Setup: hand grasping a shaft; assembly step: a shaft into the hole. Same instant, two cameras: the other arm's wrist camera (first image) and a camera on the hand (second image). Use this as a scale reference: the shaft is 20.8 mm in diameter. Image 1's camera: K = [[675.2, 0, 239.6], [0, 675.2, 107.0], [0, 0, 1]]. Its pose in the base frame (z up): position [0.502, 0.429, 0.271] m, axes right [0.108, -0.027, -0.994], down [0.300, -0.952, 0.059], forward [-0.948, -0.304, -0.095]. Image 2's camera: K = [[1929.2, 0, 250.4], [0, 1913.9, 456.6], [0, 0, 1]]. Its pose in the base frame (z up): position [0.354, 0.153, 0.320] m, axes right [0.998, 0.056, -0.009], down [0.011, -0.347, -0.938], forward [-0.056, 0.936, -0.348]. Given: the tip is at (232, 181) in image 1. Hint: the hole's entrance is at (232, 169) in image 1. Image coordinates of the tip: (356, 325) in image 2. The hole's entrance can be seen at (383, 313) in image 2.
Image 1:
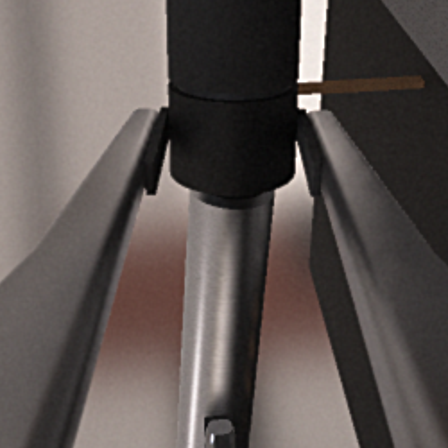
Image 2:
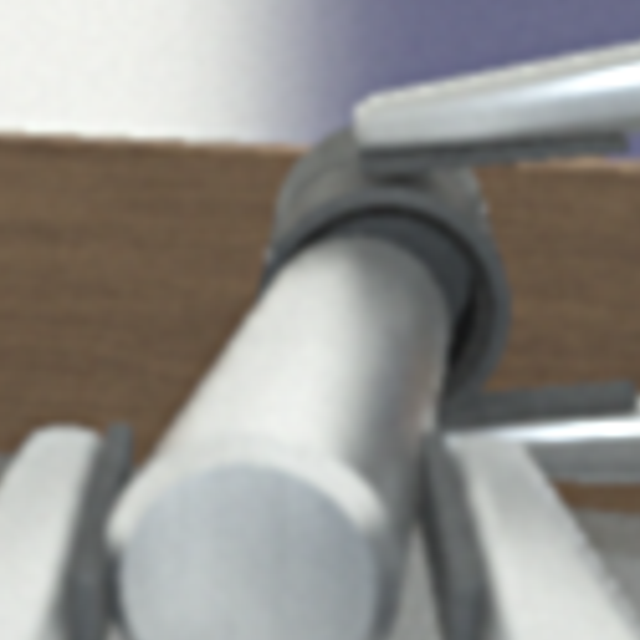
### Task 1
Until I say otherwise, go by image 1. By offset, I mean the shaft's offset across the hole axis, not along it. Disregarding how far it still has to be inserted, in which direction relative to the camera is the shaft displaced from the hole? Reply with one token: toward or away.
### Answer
away
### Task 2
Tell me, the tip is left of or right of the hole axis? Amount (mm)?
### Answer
0.1 mm right
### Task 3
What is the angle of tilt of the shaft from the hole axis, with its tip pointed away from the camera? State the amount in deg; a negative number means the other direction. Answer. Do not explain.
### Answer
-4
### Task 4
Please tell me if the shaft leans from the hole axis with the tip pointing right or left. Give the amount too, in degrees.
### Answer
3° right
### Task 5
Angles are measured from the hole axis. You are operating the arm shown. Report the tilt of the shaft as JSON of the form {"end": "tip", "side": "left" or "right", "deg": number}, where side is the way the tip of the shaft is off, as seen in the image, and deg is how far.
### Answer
{"end": "tip", "side": "right", "deg": 3}
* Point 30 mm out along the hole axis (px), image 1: (231, 281)
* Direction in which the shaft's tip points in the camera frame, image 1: [0.07, -0.93, -0.37]
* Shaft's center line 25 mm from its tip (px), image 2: (336, 373)
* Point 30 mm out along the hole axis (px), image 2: (386, 384)
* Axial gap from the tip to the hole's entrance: 4.5 mm
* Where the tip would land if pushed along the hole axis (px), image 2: (356, 316)
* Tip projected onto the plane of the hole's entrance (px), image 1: (233, 164)
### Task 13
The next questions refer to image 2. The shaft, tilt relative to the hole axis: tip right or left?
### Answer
Right
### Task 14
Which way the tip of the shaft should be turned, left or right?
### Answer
It should be turned to the left.
